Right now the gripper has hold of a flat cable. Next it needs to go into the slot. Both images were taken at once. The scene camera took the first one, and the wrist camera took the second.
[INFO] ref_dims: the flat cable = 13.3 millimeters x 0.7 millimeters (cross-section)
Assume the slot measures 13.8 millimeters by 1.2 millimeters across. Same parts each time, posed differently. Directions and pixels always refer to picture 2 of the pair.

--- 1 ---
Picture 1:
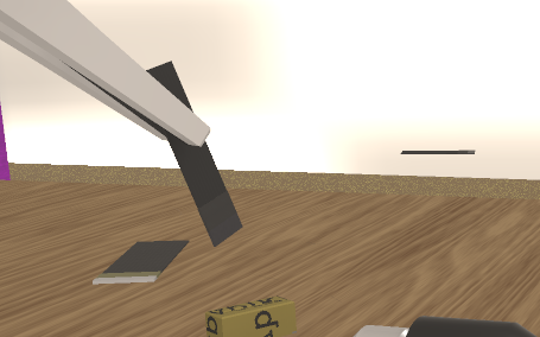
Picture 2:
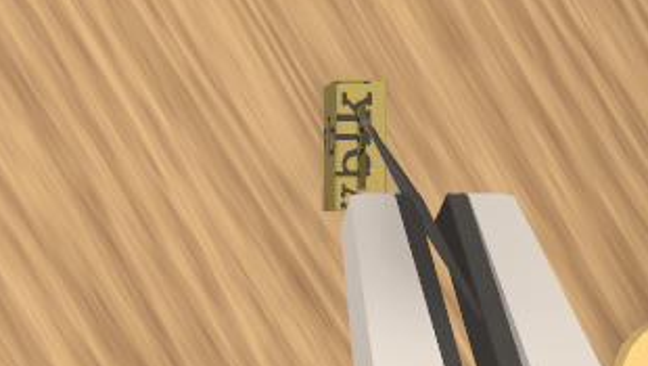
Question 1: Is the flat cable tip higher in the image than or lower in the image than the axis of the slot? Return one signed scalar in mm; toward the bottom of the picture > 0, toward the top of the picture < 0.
3.0
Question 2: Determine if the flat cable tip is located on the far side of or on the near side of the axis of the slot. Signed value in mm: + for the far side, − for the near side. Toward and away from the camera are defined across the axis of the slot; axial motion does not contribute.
-2.5
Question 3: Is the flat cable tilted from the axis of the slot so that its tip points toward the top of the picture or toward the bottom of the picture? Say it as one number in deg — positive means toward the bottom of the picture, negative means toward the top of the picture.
-13
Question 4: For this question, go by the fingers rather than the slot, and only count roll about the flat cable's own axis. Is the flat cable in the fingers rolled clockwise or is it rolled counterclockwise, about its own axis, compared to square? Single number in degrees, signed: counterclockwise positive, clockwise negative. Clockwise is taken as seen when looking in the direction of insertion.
30

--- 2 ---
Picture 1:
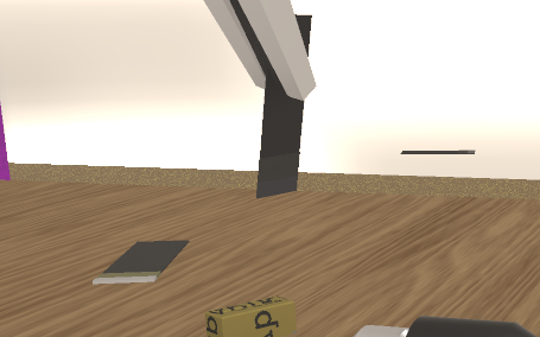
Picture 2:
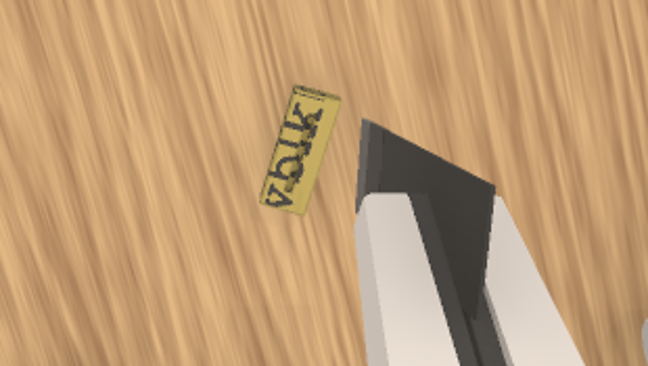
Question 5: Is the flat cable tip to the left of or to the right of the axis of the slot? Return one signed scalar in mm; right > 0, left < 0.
7.6
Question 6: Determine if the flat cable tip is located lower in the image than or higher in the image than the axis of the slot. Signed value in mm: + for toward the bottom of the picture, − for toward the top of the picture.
-4.0
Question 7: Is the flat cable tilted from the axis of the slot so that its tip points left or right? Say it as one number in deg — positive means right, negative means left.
-11
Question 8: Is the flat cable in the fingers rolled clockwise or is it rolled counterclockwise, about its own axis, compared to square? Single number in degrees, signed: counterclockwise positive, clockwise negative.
0

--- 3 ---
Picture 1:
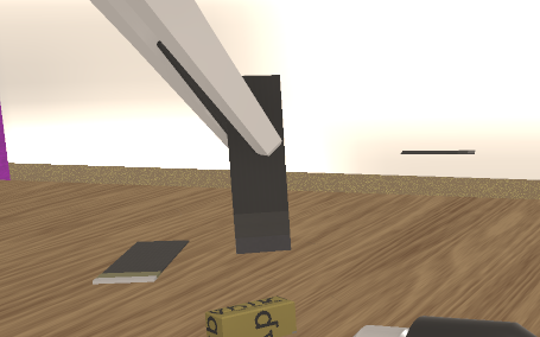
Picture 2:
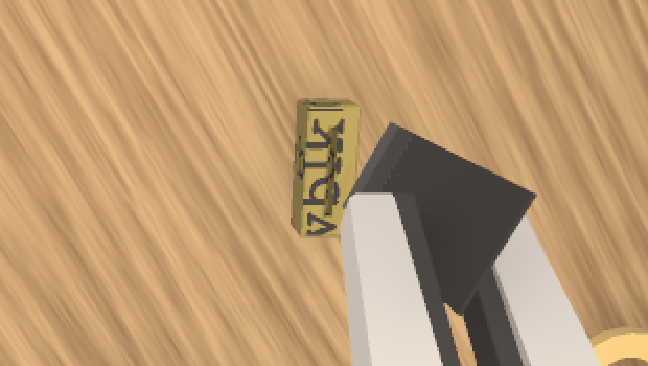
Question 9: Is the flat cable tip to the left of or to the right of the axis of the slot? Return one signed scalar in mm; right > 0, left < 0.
1.5
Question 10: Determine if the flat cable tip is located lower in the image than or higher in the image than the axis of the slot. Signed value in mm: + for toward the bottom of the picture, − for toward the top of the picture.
-4.0
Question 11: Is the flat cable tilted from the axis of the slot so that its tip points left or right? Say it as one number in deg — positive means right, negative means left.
0
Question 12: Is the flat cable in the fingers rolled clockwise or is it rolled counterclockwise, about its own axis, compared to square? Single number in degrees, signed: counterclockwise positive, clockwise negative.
-26

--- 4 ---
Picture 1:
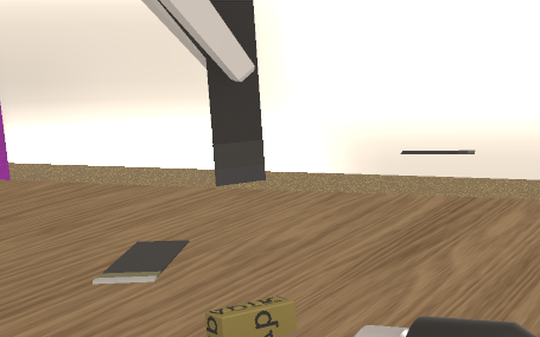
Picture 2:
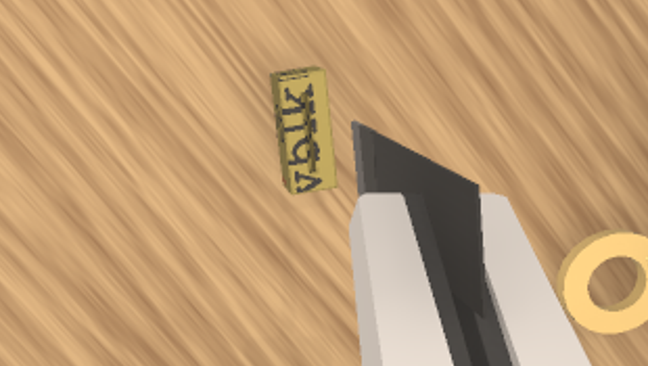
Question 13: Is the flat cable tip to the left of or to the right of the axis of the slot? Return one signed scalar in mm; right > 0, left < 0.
0.0
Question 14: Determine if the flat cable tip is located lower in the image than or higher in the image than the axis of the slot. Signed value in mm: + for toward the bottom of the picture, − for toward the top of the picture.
0.0
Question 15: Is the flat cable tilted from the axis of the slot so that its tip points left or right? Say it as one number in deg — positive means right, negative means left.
0
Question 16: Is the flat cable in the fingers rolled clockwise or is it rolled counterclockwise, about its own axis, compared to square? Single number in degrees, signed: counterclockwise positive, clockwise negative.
9

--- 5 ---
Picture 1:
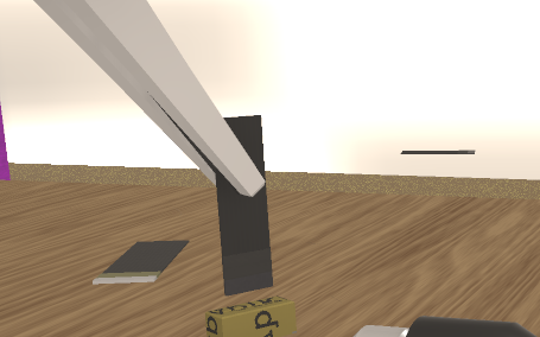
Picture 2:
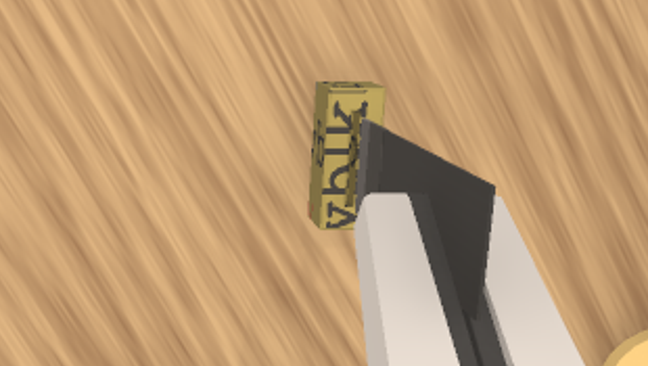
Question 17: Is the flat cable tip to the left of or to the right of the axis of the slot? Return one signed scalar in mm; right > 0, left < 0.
0.0
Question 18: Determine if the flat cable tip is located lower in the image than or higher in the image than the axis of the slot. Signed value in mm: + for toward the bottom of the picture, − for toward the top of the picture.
0.0
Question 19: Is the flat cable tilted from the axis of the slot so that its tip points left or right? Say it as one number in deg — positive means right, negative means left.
0
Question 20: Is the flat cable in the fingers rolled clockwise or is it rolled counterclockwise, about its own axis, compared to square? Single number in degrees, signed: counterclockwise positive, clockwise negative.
0

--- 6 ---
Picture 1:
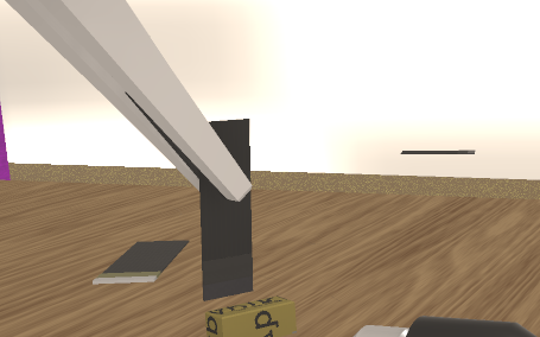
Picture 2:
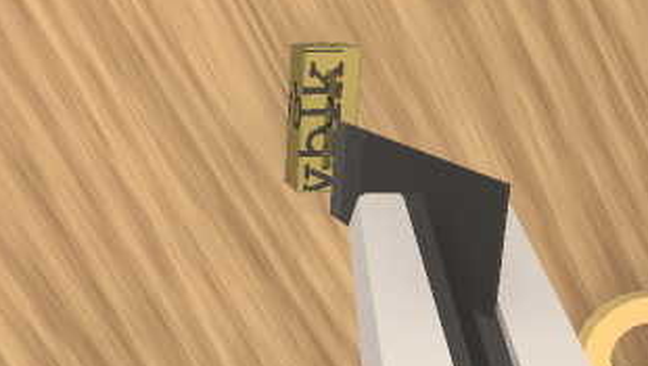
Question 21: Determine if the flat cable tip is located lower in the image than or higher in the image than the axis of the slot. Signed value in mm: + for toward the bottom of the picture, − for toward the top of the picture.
5.8
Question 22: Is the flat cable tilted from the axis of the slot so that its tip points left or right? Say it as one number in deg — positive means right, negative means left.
-5
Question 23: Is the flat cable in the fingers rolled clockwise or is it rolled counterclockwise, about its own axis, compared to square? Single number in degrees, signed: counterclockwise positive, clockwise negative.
0
